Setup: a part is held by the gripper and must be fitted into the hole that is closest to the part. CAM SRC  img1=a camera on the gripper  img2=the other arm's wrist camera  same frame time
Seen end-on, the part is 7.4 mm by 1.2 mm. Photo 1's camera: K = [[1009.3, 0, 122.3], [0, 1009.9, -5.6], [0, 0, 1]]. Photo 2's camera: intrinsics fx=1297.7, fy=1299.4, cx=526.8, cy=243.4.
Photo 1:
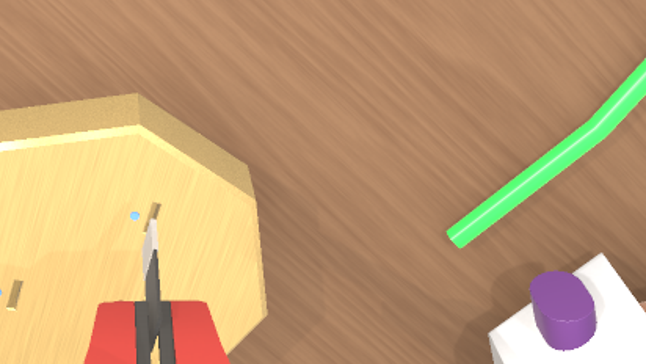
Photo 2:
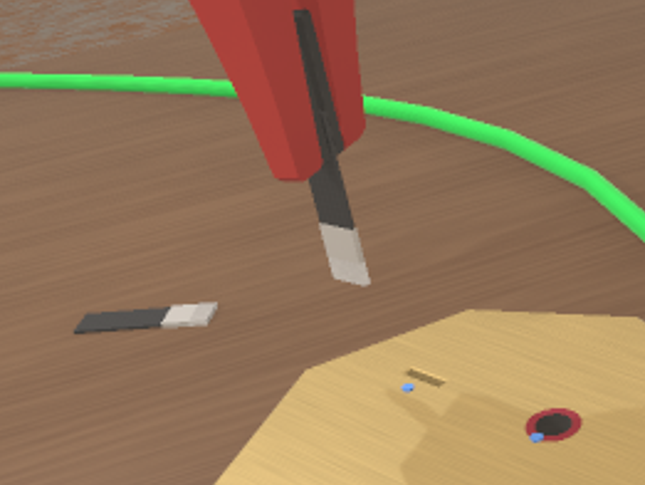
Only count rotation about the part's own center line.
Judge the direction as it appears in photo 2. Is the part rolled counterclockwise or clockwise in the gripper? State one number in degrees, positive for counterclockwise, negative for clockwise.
-13.3

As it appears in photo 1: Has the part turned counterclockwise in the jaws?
no

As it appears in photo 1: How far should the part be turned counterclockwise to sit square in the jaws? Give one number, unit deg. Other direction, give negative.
13.3
